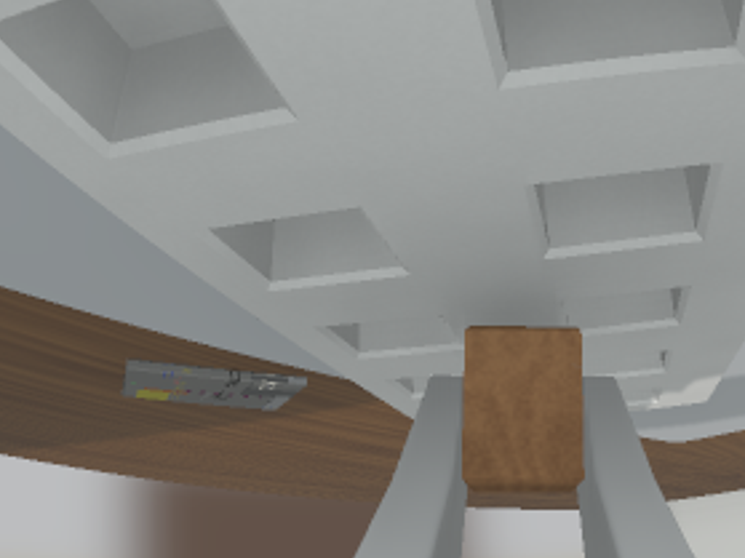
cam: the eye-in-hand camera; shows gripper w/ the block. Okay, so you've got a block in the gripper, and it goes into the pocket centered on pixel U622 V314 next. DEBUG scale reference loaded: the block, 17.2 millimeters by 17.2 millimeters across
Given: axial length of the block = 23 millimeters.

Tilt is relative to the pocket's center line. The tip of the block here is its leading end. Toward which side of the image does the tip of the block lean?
Right

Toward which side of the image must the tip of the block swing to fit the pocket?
Left

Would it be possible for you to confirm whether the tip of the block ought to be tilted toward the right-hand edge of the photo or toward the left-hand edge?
It ought to be tilted toward the left-hand edge.

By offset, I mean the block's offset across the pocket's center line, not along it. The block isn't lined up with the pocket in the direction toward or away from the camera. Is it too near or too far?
Too near

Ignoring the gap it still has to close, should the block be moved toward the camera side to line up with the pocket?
No

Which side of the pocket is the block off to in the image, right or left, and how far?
Left, 16.7 mm

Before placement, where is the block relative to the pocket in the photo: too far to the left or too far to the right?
It's too far to the left.

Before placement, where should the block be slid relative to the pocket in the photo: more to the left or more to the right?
It should be slid more to the right.
